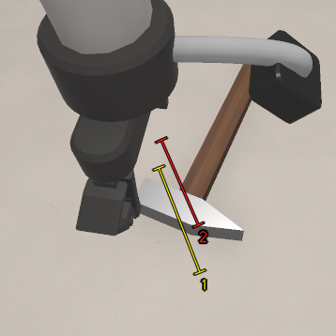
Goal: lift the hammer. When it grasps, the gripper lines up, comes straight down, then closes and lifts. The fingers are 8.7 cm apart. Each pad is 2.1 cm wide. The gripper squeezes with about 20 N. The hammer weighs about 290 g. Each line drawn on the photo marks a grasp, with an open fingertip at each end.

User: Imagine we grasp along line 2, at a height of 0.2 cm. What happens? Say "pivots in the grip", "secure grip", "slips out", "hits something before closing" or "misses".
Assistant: hits something before closing
